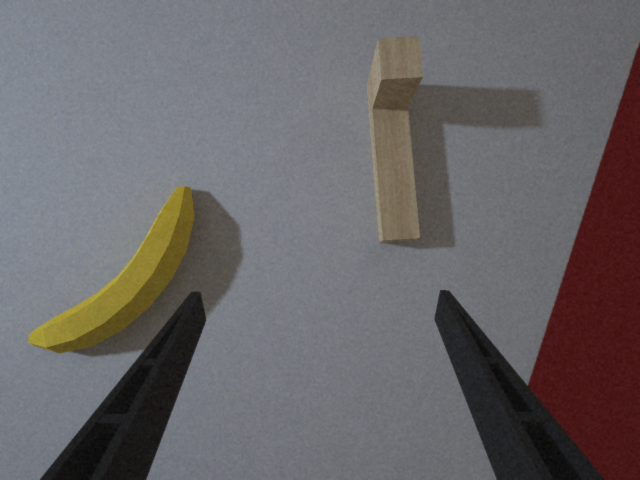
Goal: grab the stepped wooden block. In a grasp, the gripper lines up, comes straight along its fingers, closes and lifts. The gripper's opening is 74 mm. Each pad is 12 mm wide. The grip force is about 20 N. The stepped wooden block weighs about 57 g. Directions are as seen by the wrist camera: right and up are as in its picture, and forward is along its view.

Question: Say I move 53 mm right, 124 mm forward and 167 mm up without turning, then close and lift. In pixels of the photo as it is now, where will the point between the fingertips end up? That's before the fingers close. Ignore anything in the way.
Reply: (400, 21)

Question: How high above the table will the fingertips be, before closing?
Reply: 59 mm

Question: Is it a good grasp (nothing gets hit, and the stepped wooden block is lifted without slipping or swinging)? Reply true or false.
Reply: false

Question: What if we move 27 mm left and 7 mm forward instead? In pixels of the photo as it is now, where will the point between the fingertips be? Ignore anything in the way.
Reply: (240, 301)

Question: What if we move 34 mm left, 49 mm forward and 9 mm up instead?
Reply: (245, 266)
